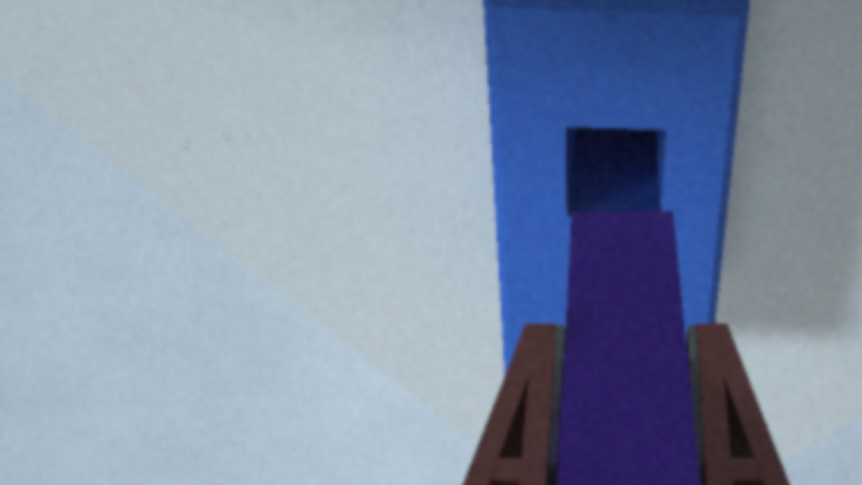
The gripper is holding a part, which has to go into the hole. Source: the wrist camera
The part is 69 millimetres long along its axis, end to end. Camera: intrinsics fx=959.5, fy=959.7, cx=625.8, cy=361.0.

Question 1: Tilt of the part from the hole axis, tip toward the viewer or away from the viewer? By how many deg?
Toward, 4°
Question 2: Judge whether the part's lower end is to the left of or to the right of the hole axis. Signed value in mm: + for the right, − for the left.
+1.5
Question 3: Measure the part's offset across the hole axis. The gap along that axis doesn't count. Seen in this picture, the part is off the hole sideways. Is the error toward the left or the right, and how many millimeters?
Toward the right, 1.5 mm
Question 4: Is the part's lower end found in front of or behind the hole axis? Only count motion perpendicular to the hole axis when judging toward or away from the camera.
In front
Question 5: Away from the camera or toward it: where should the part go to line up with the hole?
Away from it
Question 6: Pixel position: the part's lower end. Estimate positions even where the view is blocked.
[622, 253]
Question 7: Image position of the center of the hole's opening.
[614, 174]
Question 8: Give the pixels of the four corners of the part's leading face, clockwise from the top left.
[571, 211], [673, 210], [670, 292], [574, 293]
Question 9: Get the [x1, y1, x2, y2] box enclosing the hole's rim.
[565, 126, 666, 219]
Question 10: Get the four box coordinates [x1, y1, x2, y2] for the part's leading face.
[571, 210, 673, 293]
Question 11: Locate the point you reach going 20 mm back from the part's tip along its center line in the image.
[624, 336]
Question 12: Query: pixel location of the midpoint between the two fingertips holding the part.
[626, 363]
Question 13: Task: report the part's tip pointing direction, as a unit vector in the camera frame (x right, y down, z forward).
[-0.02, -0.65, 0.76]
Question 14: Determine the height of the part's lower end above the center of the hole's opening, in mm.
43.1 mm
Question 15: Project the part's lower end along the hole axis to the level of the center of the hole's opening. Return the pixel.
[623, 135]
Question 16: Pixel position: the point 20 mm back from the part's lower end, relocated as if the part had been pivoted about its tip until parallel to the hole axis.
[621, 329]
